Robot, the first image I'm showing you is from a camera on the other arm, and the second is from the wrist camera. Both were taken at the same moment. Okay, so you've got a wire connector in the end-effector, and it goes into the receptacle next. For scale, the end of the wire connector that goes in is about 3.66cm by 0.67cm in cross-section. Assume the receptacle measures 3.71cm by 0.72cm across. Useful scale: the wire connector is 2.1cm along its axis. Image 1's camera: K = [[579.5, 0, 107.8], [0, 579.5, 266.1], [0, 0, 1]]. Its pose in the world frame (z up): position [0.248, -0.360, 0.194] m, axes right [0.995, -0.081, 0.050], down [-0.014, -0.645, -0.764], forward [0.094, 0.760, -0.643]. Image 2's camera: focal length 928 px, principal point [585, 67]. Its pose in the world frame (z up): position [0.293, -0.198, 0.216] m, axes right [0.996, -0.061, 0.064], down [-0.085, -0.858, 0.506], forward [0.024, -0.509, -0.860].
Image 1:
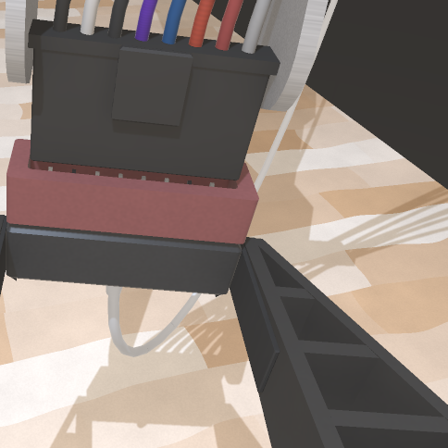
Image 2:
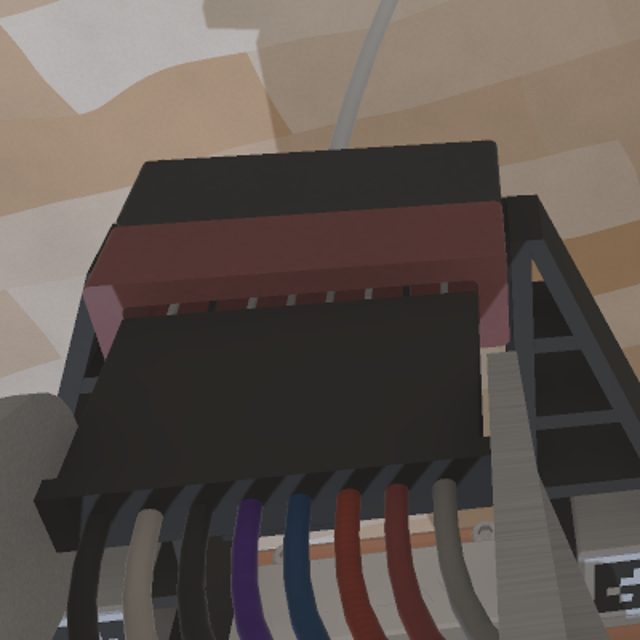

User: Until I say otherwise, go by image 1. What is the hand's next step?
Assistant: It's lined up and straight, so push it straight in.
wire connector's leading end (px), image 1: [135, 162]
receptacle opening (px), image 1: [133, 168]
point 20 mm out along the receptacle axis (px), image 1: [151, 57]
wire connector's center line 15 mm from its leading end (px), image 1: [148, 79]
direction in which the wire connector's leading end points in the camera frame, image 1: [-0.11, 0.76, 0.63]
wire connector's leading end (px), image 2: [307, 325]
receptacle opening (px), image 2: [307, 318]
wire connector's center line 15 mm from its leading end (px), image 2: [286, 443]
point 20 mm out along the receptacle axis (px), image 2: [279, 480]
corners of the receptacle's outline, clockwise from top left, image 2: [120, 308], [477, 279], [480, 327], [136, 356]
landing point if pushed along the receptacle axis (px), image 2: [308, 316]
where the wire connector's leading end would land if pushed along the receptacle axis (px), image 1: [134, 168]

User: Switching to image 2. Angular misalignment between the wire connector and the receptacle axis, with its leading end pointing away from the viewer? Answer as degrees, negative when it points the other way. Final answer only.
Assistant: 0
